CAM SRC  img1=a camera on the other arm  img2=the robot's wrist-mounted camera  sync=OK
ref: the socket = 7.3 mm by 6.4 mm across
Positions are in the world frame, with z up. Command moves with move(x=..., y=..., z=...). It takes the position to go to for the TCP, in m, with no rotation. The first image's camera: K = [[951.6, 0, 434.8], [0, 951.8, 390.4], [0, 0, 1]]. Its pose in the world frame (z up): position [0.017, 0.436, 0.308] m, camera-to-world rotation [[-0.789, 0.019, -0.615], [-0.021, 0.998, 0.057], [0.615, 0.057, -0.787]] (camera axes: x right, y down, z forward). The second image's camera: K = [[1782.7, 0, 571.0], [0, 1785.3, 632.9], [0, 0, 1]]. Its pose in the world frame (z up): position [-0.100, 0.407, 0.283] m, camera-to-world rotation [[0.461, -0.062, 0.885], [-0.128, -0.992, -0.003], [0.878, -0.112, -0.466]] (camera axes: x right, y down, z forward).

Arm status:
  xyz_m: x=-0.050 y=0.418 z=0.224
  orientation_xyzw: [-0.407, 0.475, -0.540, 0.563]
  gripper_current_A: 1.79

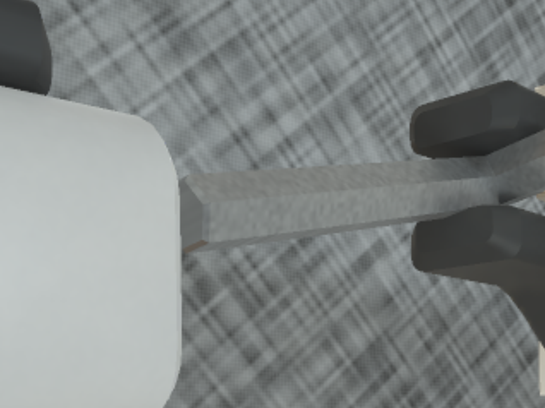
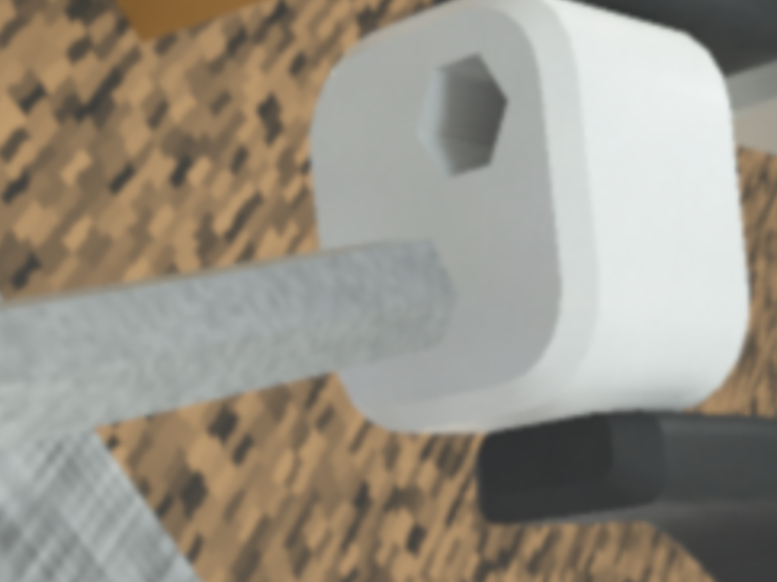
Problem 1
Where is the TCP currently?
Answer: x=-0.050 y=0.418 z=0.224
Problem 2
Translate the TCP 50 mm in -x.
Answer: move(x=-0.100, y=0.418, z=0.224)
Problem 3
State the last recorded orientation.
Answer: [-0.407, 0.475, -0.540, 0.563]
